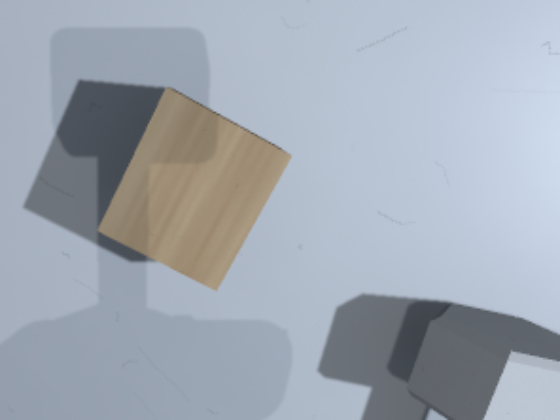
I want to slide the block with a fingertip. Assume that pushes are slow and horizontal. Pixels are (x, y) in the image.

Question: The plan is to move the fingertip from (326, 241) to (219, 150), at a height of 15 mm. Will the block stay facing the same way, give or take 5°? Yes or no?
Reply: No
